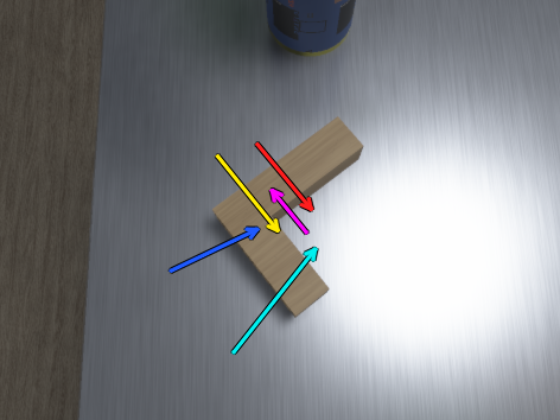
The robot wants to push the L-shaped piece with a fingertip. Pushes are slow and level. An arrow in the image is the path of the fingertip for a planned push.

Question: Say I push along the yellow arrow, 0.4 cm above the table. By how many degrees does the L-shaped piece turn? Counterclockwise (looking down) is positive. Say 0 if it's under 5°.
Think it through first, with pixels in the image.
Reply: The push goes from (217, 155) to (277, 230).
In the image, it goes mostly down.
The center of mass is at (287, 212).
The push's line passes left of the center of mass.
Pushing down, left of the center of mass, turns it counterclockwise.
Answer: 17
